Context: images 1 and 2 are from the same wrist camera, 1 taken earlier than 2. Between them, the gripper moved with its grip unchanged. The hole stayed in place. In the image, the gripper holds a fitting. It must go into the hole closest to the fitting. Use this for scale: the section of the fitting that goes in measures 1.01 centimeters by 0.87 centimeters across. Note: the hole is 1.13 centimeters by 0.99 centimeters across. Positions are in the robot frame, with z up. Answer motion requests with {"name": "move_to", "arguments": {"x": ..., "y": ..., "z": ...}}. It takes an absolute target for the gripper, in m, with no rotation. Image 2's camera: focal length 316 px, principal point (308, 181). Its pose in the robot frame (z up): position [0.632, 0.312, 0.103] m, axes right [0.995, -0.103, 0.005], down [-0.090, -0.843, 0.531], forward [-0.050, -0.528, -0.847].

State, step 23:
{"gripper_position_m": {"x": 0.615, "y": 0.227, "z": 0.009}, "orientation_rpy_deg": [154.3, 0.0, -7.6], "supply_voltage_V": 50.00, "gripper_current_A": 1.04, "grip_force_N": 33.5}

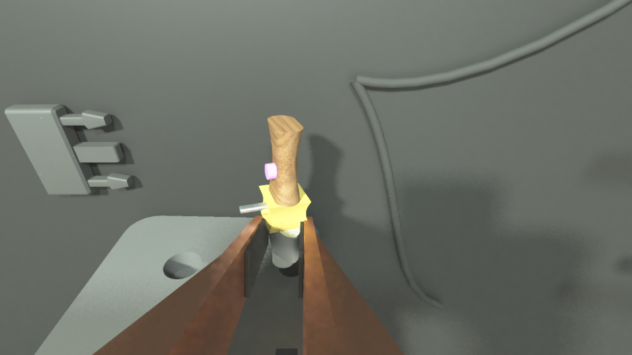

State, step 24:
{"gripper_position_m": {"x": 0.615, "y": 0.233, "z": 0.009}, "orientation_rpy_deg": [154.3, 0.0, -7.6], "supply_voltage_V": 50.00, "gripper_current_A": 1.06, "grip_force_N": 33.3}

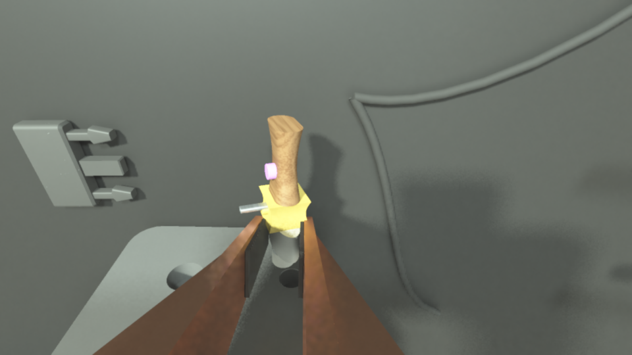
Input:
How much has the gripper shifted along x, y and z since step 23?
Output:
{"x": 0.000, "y": 0.006, "z": 0.000}
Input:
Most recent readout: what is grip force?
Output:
33.3 N
